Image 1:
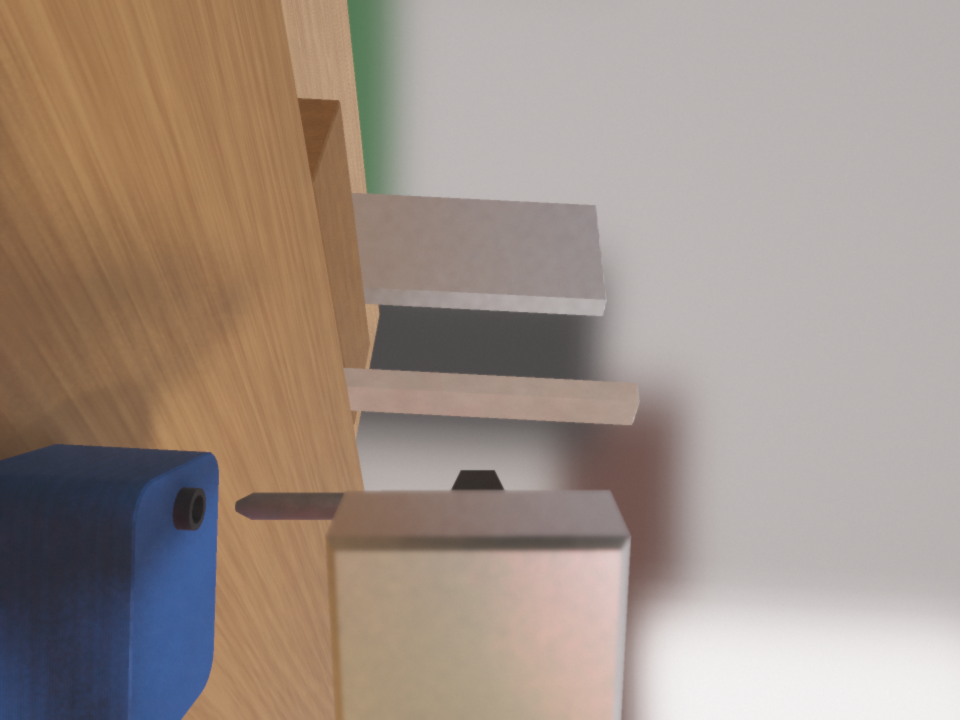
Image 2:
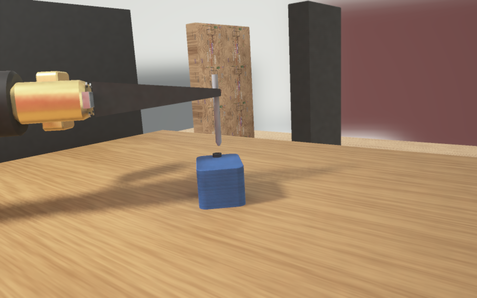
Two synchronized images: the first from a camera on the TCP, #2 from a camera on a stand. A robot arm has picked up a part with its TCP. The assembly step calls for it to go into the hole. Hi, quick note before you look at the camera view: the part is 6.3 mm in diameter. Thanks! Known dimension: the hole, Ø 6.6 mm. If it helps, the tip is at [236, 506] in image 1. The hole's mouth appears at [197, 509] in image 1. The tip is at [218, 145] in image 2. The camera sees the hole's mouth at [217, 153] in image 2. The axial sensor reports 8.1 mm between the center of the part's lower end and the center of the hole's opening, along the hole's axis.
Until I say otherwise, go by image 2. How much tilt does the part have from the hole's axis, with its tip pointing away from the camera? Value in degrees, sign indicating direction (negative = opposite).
-3
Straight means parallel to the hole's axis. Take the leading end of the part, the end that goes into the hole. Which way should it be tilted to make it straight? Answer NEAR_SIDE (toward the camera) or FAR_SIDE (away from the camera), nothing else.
FAR_SIDE
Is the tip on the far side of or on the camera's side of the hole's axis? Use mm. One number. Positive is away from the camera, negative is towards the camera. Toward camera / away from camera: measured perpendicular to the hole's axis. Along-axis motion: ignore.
0.5
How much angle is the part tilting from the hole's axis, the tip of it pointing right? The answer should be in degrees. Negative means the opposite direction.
0
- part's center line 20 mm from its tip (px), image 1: [322, 506]
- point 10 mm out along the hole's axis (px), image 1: [241, 511]
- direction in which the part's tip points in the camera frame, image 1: [-1.00, 0.00, 0.00]
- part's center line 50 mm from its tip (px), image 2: [216, 98]
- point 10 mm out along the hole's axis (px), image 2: [216, 144]
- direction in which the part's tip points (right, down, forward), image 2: [0.05, 0.99, 0.15]
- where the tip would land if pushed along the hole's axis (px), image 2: [219, 153]
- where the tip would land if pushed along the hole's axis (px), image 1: [202, 504]
